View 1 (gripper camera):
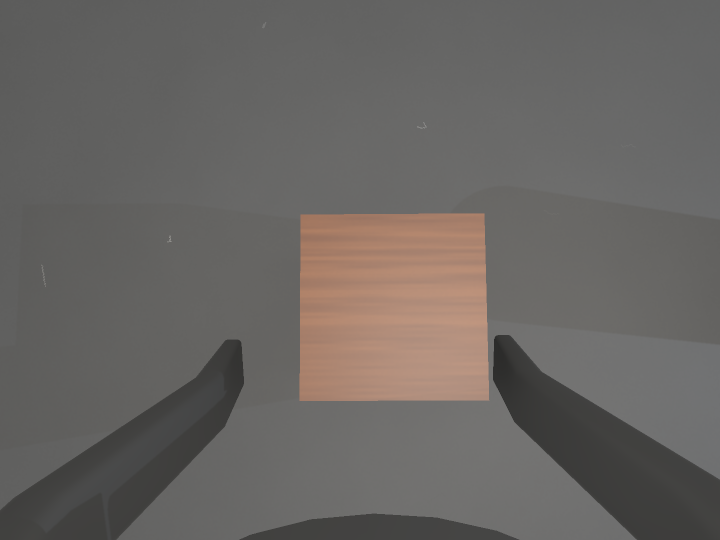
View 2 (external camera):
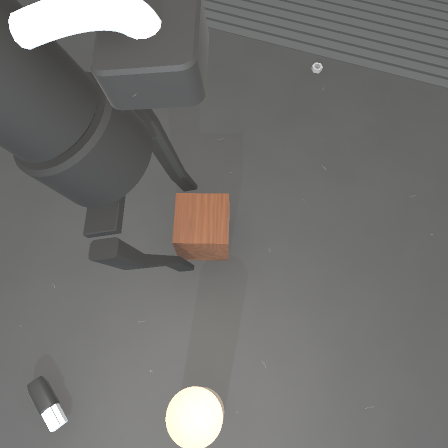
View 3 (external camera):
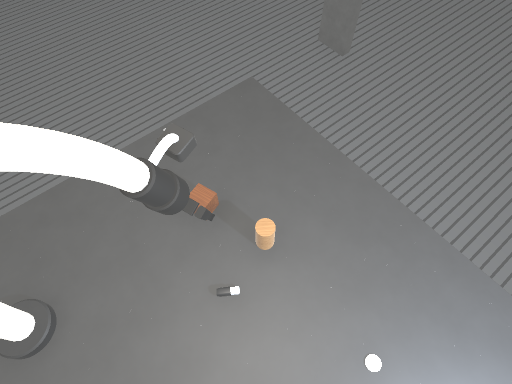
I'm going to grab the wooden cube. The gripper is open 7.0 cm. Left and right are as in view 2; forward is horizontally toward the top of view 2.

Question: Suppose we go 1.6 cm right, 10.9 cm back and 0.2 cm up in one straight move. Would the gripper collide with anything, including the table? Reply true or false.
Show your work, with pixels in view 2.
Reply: Path of the gripper's tip: [188, 226] to [204, 359]
Height above the table: 1.0 cm to 1.1 cm
After 2.1 cm, a finger hits the wooden cube at [177, 199].
Answer: true
